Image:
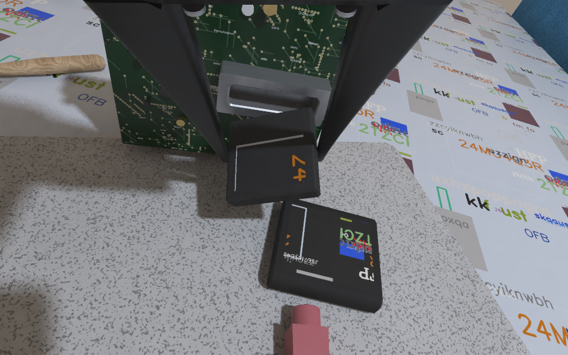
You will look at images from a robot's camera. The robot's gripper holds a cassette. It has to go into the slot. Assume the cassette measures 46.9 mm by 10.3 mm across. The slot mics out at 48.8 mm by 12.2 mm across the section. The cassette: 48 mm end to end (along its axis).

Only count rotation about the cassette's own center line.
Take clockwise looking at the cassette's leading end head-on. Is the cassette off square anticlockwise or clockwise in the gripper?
Clockwise

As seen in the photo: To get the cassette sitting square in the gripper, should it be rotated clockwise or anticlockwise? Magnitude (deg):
18° clockwise

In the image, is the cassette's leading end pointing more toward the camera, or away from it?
Away
